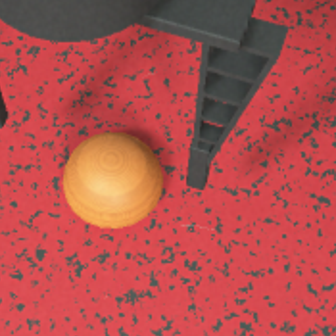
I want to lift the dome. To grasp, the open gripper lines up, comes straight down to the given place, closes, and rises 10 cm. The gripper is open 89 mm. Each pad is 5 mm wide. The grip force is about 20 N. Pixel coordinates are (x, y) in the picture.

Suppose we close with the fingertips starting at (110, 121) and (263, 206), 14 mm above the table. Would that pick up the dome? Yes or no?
No
